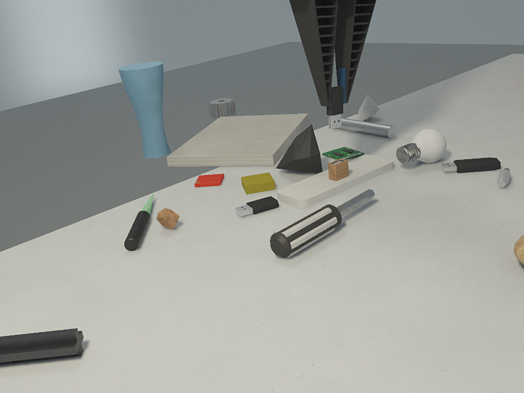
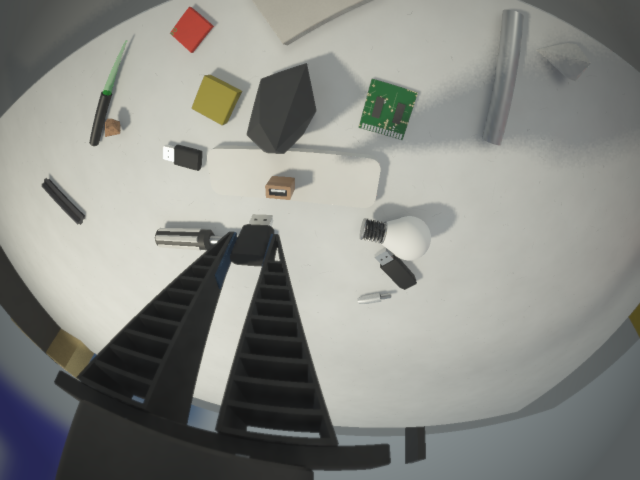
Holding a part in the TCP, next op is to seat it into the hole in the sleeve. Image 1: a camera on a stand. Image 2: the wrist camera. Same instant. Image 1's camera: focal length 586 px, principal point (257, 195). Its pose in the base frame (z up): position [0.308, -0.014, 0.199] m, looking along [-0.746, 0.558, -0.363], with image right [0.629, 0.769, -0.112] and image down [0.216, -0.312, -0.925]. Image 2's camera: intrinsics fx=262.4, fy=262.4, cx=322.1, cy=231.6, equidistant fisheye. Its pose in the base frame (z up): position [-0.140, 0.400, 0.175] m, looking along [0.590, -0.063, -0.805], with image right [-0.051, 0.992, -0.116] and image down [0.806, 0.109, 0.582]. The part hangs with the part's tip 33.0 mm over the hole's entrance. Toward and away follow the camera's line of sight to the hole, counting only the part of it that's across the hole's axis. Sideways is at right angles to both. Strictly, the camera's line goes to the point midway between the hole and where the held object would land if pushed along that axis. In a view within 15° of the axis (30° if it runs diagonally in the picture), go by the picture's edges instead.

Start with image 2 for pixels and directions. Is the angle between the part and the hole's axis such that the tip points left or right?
left

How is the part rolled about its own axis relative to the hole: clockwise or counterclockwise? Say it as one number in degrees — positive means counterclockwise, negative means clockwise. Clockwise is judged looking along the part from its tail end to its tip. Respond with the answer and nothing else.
0

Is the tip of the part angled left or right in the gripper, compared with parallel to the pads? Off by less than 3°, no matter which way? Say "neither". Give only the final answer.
neither

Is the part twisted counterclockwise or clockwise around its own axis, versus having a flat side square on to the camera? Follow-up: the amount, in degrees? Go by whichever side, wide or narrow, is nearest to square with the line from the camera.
counterclockwise, 22°
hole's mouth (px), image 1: (337, 161)
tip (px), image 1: (334, 127)
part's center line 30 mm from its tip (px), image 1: (334, 94)
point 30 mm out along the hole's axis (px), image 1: (335, 130)
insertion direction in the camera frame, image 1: [0.11, 0.93, 0.36]
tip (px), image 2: (262, 217)
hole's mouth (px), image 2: (277, 192)
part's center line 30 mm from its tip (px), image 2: (250, 251)
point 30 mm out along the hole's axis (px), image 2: (264, 216)
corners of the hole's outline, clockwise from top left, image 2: (268, 188), (286, 189), (286, 196), (268, 195)
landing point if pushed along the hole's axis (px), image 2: (277, 191)
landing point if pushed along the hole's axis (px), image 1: (337, 161)

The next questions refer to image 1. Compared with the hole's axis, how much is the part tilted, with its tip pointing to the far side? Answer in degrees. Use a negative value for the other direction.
-4
